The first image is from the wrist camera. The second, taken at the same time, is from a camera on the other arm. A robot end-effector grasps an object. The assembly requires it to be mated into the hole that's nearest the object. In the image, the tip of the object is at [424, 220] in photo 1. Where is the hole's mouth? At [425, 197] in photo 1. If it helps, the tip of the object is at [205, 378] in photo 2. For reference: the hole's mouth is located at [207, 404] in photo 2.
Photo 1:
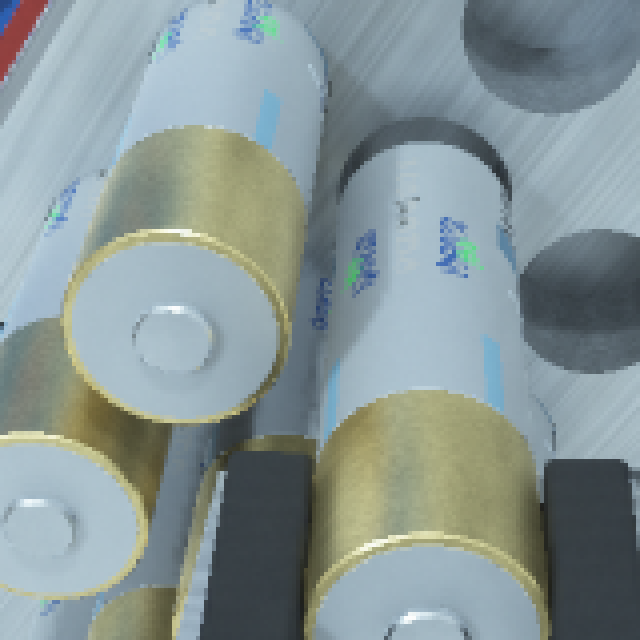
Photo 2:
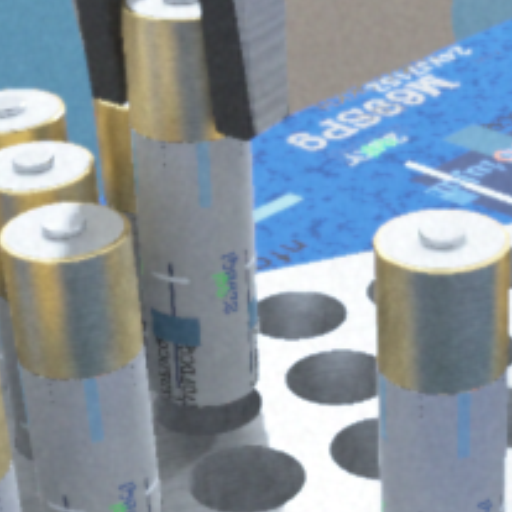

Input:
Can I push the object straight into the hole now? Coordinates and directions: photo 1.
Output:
Yes. It's lined up and straight, so push it straight in.
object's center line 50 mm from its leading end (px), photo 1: [426, 510]
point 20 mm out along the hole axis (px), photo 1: [422, 294]
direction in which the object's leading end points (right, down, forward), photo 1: [-0.01, -0.55, 0.84]
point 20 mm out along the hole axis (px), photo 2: [198, 300]
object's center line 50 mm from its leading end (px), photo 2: [188, 95]
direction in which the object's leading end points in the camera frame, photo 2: [0.03, 0.85, 0.53]
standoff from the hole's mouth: 5.1 mm
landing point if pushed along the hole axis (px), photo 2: [207, 404]
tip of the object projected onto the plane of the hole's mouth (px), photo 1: [425, 197]
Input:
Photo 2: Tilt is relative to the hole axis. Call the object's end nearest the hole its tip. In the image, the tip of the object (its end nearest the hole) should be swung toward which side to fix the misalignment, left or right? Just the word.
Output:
right
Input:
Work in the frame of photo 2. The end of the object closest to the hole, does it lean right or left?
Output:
It leans left.
